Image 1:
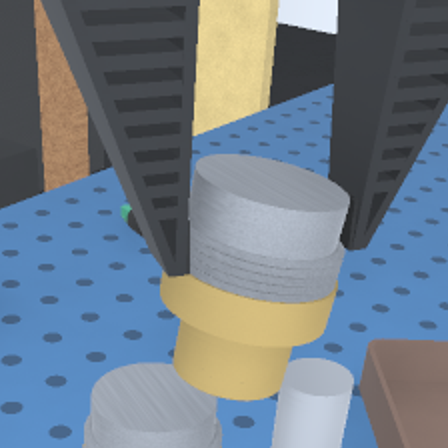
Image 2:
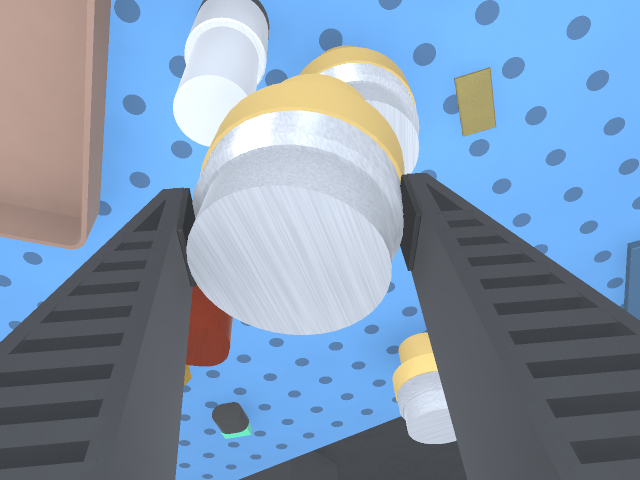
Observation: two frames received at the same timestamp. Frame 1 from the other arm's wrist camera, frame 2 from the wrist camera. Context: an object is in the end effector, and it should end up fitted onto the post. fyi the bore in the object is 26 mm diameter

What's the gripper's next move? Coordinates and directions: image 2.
Tilt the object's tail end 8° right, pivoting on its leading end. Shift the object 31.1 mm left. Then push it straight on.
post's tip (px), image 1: (317, 376)
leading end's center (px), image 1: (227, 371)
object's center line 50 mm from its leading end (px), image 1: (264, 219)
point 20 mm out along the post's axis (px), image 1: (326, 322)
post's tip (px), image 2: (213, 113)
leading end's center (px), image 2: (315, 129)
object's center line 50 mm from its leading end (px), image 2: (294, 236)
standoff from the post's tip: 4.2 mm
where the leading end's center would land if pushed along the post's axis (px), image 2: (315, 123)
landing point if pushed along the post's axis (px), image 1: (226, 382)

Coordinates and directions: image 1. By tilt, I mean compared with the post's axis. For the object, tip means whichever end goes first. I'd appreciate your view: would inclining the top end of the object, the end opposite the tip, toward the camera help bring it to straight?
Yes
